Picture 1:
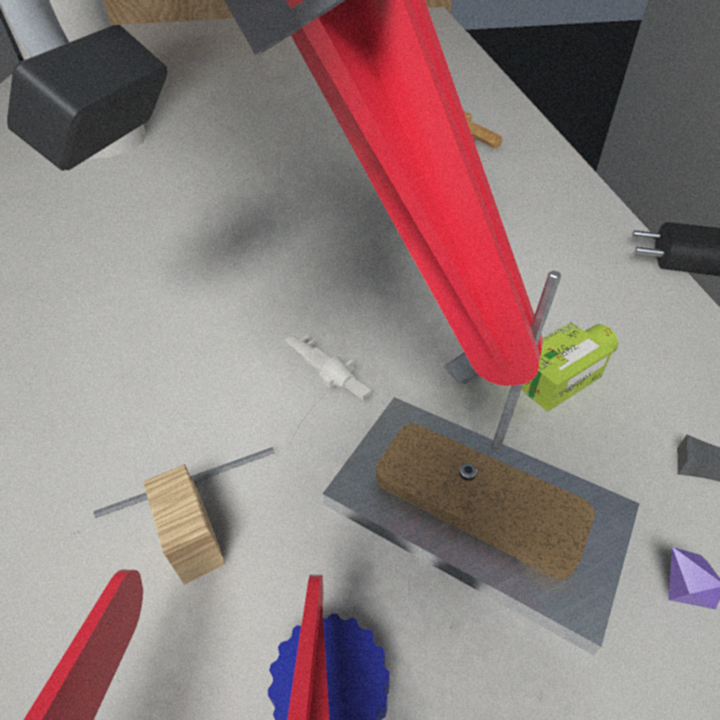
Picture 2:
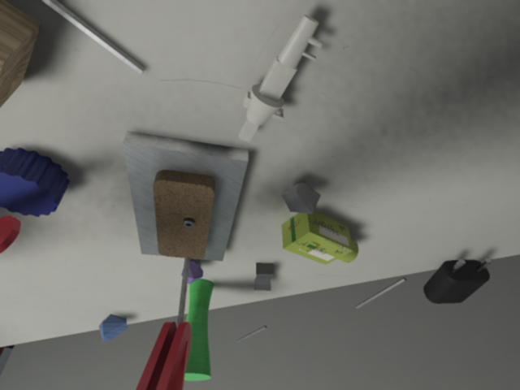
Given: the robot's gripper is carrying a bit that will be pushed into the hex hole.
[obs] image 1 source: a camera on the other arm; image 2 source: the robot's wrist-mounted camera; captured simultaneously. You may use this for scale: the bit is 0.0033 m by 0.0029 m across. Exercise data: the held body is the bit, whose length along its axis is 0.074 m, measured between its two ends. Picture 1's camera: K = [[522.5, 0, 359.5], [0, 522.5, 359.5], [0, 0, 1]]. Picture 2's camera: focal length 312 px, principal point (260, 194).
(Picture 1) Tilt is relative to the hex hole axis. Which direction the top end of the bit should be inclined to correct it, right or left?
It should be inclined to the left.
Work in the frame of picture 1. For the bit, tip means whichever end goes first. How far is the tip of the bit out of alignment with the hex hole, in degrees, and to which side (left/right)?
3 degrees, left
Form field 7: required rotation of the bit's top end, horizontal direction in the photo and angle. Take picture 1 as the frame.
Left, 3°
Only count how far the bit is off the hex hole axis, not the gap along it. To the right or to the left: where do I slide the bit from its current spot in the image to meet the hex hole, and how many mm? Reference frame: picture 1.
To the left, 7.7 mm
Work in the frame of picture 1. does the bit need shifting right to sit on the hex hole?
no
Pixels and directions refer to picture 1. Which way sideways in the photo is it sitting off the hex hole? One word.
right
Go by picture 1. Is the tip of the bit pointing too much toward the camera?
Yes
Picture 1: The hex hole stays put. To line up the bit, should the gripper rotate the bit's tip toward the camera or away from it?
Rotate the tip 2° away from the camera.
